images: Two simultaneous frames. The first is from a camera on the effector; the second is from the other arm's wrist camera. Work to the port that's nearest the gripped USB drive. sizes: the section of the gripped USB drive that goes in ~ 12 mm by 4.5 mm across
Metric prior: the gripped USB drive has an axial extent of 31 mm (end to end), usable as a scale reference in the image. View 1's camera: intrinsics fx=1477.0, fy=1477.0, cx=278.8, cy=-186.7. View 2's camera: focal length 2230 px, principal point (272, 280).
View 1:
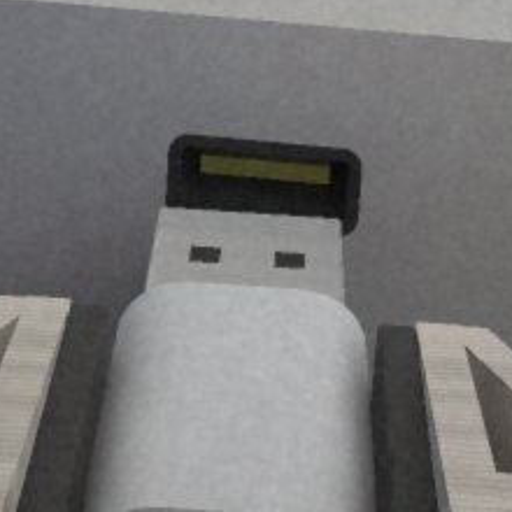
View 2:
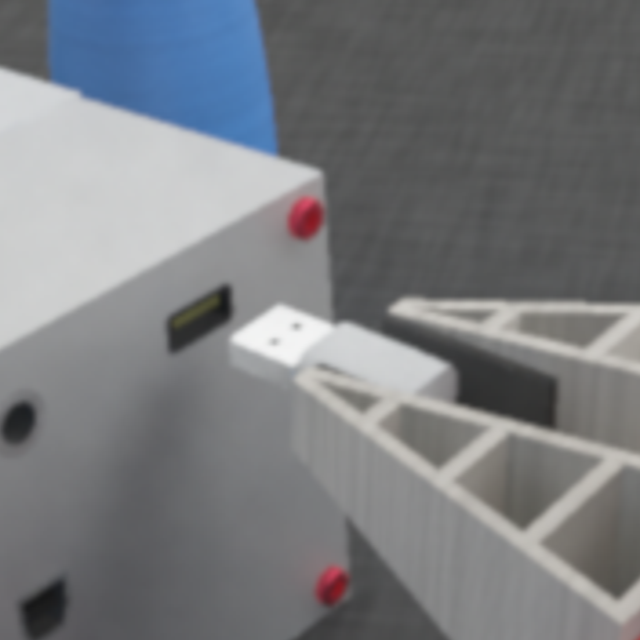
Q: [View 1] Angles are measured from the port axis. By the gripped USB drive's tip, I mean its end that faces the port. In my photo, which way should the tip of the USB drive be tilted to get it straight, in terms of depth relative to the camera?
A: Away from the camera

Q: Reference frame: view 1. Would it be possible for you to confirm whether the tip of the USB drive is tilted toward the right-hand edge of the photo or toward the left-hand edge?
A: It is tilted toward the left-hand edge.

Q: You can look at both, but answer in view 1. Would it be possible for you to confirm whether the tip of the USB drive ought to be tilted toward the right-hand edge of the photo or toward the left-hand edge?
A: It ought to be tilted toward the right-hand edge.

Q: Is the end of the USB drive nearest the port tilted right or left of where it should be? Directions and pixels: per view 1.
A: left

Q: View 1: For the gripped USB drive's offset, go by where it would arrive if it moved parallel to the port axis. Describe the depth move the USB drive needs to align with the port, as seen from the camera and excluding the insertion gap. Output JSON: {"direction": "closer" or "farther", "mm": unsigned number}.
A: {"direction": "farther", "mm": 0.7}

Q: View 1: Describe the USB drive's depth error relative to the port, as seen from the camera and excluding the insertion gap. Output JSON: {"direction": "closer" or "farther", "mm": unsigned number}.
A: {"direction": "closer", "mm": 0.7}
